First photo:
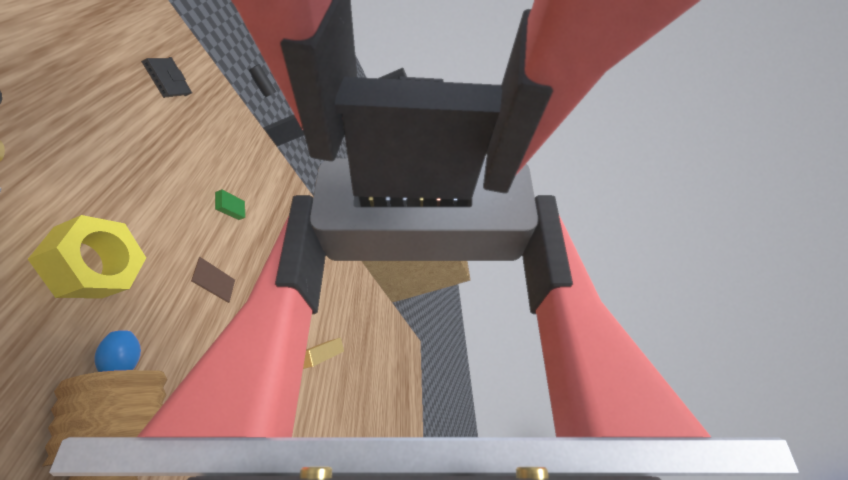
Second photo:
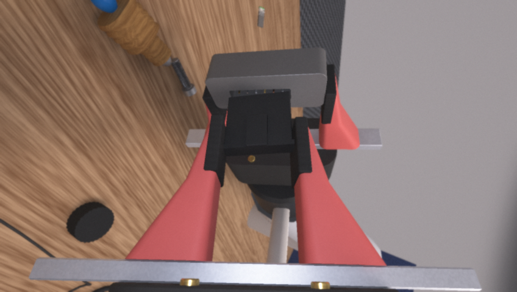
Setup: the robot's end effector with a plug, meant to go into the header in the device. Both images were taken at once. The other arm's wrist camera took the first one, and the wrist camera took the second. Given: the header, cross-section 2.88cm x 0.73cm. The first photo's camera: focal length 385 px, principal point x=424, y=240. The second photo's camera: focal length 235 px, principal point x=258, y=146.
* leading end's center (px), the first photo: x=413, y=187
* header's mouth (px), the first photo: x=413, y=195
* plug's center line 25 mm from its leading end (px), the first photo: x=420, y=104
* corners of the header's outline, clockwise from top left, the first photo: x=355, y=183, x=471, y=183, x=472, y=207, x=352, y=207
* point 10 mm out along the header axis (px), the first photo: x=412, y=168
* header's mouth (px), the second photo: x=260, y=95
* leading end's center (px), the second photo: x=259, y=98
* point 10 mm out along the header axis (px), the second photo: x=258, y=112
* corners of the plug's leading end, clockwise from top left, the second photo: x=228, y=96, x=289, y=90, x=290, y=100, x=232, y=105
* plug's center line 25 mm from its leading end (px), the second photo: x=258, y=145
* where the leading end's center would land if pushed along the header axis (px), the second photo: x=260, y=94
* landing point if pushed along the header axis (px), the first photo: x=413, y=193

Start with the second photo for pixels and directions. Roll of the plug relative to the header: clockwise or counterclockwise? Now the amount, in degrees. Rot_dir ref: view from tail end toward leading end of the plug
counterclockwise, 1°

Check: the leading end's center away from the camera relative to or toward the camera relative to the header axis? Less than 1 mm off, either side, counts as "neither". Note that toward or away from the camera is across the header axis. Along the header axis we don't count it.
neither

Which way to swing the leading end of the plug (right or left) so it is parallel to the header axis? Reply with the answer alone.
right

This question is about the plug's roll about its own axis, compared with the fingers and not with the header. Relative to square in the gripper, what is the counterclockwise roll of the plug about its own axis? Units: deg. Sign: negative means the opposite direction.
11
